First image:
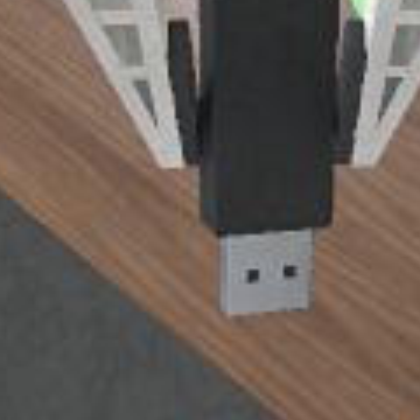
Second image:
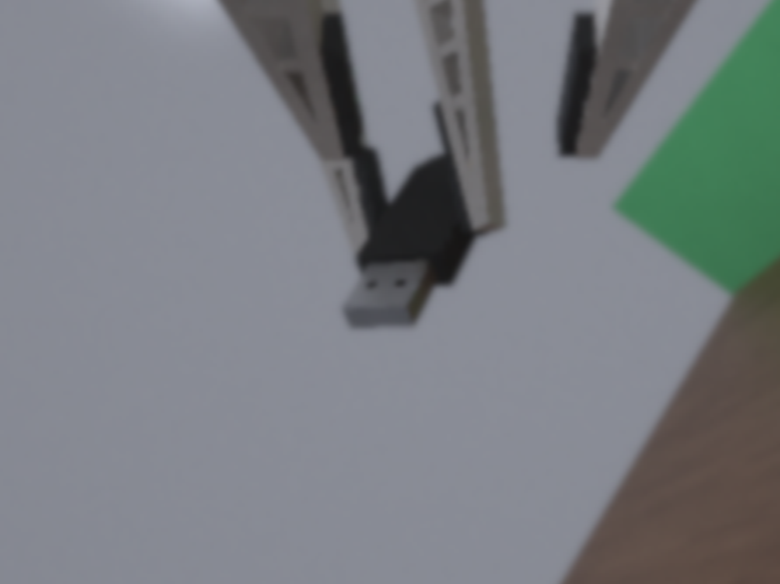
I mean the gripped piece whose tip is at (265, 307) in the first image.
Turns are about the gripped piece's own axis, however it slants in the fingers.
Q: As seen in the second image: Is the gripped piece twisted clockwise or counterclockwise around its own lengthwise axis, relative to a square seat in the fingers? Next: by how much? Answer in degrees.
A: 18° clockwise
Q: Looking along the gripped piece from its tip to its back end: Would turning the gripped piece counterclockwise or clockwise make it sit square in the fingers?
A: counterclockwise
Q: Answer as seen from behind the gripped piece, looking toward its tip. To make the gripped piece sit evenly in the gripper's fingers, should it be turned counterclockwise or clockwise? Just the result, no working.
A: clockwise
